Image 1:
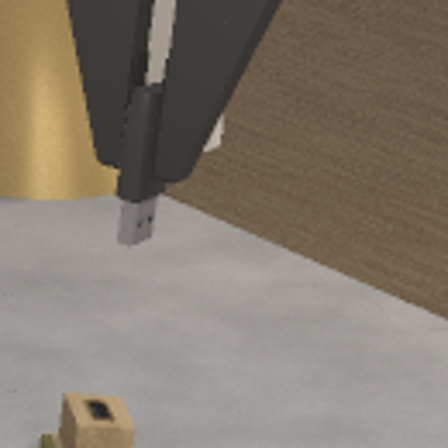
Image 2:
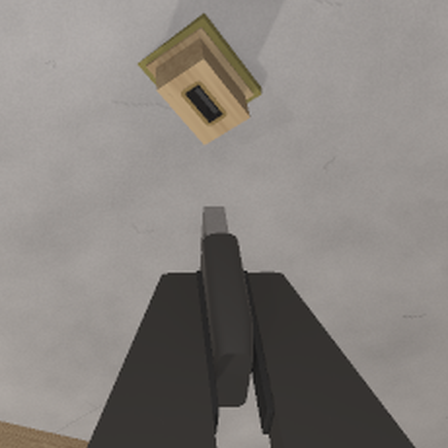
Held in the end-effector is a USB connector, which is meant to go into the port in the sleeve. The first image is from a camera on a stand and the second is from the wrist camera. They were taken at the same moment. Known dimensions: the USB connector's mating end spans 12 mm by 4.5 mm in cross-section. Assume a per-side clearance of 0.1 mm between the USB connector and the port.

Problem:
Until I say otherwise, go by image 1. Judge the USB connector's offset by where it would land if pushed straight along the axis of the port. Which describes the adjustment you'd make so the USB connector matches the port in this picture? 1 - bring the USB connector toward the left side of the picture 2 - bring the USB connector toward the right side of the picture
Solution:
1

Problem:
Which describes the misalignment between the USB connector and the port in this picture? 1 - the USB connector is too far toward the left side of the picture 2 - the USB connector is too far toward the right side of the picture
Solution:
2

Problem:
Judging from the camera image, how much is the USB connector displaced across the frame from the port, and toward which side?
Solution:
3 mm toward the right

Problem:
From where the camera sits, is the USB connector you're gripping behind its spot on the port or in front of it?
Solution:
Behind

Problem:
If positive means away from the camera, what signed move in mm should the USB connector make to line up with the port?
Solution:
-2 mm

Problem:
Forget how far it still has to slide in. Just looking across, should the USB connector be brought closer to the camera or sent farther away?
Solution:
closer
